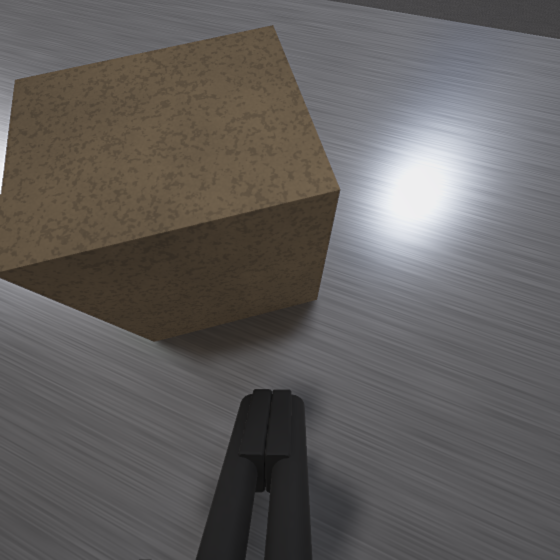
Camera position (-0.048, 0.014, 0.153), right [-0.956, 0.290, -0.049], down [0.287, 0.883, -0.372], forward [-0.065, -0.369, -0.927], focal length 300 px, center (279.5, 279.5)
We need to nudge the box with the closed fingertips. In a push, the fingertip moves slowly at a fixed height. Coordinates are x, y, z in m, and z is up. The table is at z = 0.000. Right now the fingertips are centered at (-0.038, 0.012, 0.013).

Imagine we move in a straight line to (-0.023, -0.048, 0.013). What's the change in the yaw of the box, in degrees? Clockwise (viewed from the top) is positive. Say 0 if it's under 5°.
15
